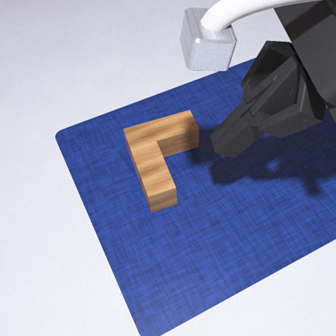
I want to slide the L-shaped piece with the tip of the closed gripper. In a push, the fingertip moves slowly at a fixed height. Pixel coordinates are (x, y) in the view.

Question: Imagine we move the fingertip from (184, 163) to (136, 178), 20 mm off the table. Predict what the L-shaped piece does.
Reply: It slides, and turns clockwise by about 35° (seen from above).
